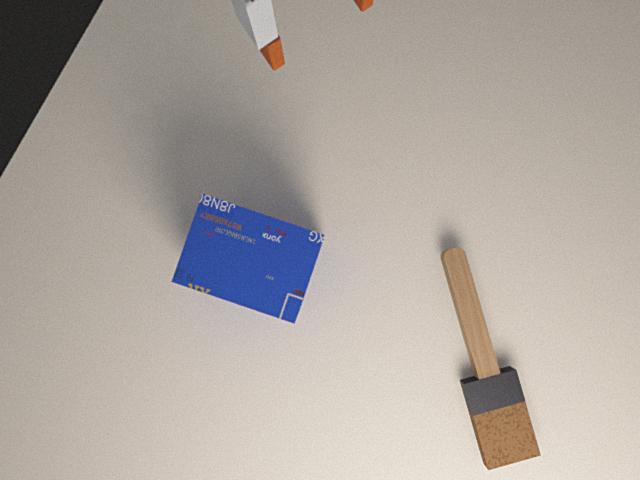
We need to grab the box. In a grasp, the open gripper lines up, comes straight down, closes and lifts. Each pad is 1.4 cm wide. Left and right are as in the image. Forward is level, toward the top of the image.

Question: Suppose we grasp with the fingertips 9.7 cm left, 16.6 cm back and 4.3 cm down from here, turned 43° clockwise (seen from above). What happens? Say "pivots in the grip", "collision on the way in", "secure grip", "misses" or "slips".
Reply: collision on the way in
